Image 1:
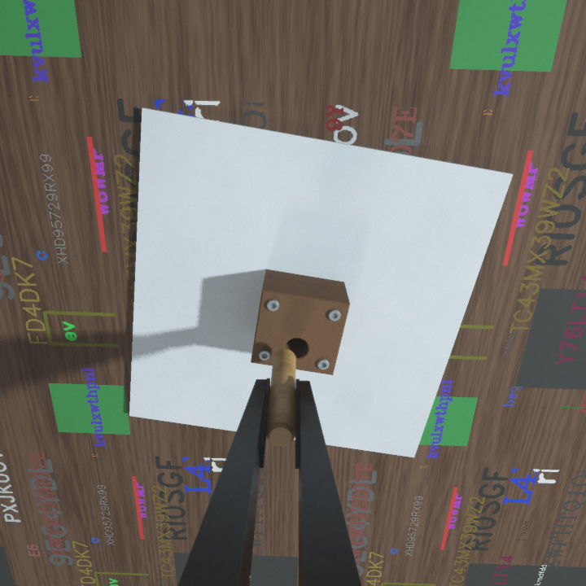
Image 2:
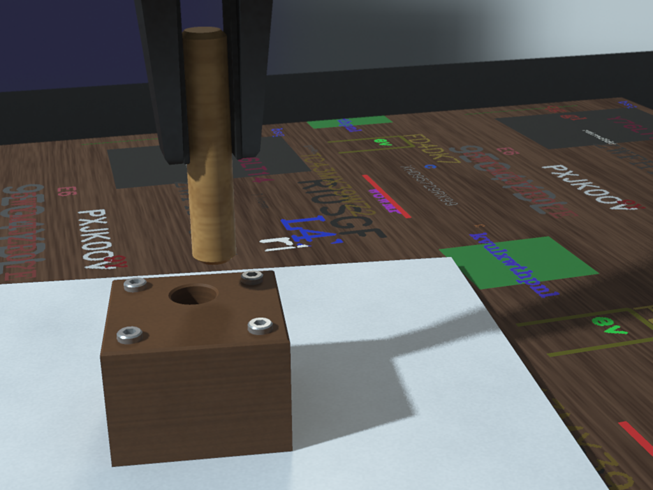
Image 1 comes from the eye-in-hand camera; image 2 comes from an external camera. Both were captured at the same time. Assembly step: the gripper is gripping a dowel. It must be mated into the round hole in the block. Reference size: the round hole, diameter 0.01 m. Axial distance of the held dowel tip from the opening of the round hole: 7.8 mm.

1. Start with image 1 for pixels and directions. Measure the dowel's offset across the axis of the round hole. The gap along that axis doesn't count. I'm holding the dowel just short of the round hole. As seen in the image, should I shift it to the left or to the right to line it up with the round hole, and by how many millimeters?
To the right, 5.0 mm
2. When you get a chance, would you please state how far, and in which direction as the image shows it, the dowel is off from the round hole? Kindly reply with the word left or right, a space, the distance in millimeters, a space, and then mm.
left 5.0 mm
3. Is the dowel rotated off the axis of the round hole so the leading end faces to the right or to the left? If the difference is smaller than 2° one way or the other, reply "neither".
neither
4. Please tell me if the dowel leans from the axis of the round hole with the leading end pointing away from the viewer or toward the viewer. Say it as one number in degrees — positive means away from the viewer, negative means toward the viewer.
0
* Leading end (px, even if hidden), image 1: (284, 357)
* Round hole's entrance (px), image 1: (296, 348)
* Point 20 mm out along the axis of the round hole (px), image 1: (296, 374)
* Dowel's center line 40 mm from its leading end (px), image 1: (281, 418)
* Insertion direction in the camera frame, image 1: [0.02, -0.38, 0.92]
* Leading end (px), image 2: (214, 258)
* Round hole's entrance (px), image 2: (193, 293)
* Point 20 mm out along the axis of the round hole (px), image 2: (188, 207)
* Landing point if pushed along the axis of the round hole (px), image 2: (216, 291)
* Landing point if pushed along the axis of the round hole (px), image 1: (284, 348)
